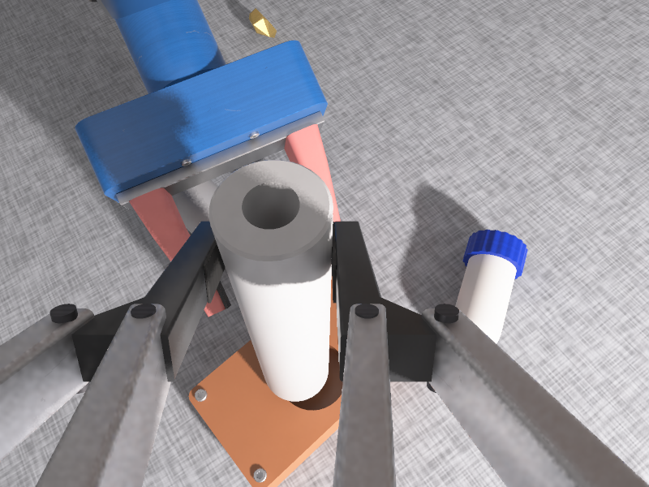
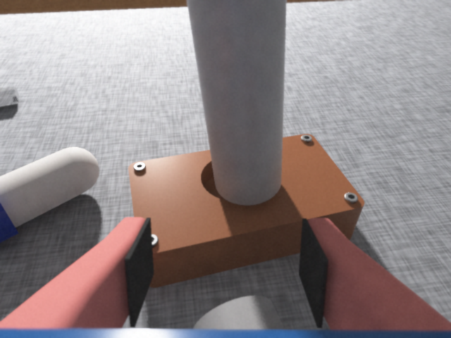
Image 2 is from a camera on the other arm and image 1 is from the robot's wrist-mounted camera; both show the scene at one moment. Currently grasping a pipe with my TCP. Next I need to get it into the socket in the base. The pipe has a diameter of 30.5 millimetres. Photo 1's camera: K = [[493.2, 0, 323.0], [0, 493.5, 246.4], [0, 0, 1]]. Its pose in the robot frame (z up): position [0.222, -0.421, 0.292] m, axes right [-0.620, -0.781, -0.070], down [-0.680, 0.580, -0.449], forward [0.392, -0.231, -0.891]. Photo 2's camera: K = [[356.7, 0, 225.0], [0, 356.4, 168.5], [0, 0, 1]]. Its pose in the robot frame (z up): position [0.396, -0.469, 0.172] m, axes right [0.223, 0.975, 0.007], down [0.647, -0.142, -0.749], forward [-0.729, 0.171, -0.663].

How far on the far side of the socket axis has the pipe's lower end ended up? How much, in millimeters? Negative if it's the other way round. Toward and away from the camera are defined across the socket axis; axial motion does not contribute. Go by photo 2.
-5
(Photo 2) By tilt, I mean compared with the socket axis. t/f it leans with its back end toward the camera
true
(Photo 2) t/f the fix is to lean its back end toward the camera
false
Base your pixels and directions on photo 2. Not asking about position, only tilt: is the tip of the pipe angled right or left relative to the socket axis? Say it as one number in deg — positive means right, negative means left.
5
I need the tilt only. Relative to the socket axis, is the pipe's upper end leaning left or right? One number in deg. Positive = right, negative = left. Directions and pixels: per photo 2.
-5
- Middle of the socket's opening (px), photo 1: [312, 374]
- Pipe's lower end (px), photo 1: [296, 368]
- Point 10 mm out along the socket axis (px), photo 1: [310, 369]
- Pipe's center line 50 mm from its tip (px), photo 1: [290, 328]
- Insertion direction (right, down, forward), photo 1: [0.07, 0.45, 0.89]
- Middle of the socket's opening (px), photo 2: [234, 176]
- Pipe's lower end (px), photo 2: [248, 179]
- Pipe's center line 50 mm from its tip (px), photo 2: [241, 83]
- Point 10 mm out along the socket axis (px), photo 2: [235, 160]
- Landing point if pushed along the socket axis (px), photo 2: [247, 184]
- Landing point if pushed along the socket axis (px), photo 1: [296, 369]
